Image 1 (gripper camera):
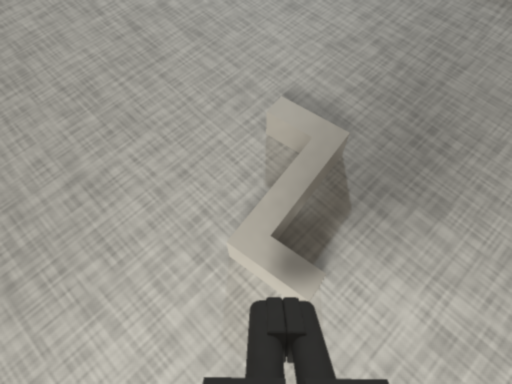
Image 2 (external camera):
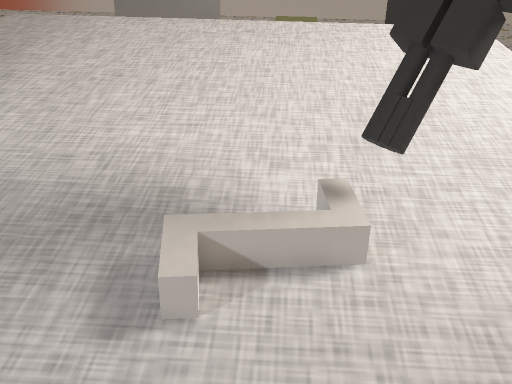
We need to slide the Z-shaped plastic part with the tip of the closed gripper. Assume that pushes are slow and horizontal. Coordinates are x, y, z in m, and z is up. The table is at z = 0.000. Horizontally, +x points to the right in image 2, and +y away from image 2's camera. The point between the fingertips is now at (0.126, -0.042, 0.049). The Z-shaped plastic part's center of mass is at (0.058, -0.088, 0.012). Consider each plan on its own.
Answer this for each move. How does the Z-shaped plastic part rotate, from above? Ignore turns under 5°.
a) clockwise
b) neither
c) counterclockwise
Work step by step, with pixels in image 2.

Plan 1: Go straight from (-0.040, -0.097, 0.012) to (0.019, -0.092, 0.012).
Center of mass: (266, 239)
Path: (80, 248) to (192, 244)
Looking along the push, its line passes 0.001 m right of the center of mass.
That leaves almost no lever to turn it.
Answer: b

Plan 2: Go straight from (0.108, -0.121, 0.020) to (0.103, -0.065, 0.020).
Center of mass: (266, 239)
Path: (369, 264) to (344, 207)
Looking along the push, its line passes 0.047 m right of the center of mass.
Pushing on the right turns it counterclockwise.
Answer: c
